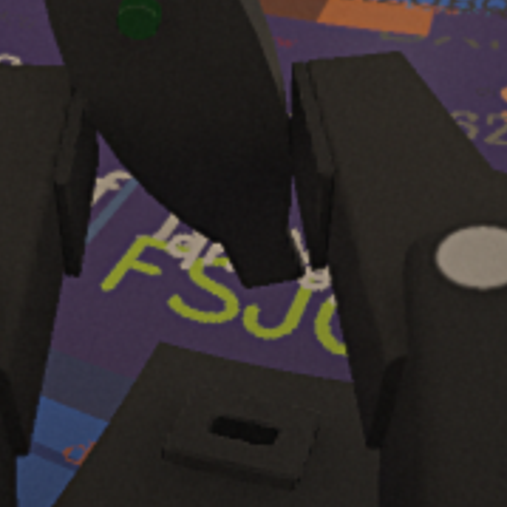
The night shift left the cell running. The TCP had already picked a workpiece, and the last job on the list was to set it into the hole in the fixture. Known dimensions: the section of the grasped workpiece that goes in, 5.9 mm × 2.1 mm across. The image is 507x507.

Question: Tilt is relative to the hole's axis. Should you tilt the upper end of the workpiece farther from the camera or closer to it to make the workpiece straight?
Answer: farther

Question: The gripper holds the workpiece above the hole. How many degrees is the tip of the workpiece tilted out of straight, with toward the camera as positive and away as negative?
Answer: -7°

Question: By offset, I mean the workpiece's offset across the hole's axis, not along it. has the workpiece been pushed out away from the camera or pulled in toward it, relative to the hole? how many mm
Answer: pushed out away from the camera, 10 mm

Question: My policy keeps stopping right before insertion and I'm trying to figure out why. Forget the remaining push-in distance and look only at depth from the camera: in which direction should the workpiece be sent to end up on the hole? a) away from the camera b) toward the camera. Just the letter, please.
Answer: b

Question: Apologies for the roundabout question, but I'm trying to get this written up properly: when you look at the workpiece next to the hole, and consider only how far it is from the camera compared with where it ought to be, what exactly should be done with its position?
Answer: Move it closer to the camera

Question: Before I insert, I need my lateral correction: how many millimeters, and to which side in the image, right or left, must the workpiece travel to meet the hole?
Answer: 1 mm, left

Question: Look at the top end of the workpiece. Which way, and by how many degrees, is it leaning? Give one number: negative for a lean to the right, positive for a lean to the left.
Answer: +18°

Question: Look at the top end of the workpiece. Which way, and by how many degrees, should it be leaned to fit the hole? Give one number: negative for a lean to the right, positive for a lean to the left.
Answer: -18°

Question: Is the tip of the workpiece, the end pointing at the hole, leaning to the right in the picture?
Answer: Yes

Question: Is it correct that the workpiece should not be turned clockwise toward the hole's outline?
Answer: No
